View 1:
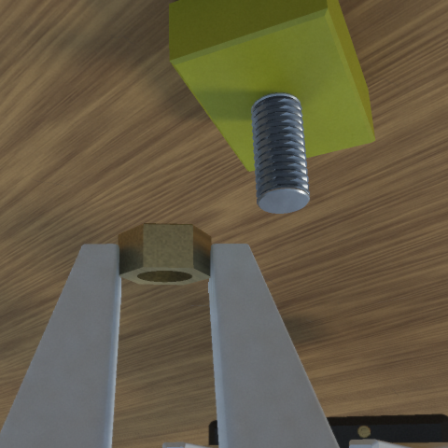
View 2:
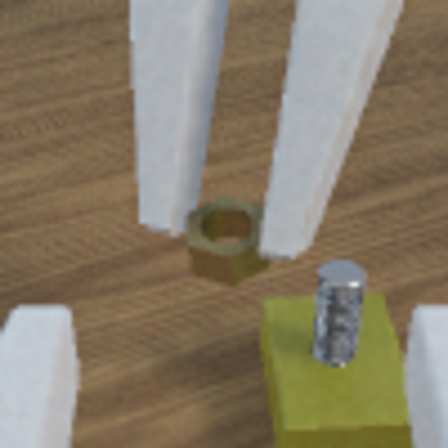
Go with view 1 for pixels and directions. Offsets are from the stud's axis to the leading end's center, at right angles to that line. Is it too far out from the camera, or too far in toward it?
Too far out from the camera, 5.2 mm.
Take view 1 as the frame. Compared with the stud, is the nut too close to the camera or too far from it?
Too far
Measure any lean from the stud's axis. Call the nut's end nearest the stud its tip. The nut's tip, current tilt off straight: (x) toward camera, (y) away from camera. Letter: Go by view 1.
x
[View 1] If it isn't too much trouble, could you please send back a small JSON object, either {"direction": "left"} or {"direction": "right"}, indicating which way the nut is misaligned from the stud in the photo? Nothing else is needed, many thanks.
{"direction": "left"}
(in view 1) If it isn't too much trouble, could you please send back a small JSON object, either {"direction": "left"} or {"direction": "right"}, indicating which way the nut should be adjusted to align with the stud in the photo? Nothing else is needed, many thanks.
{"direction": "right"}
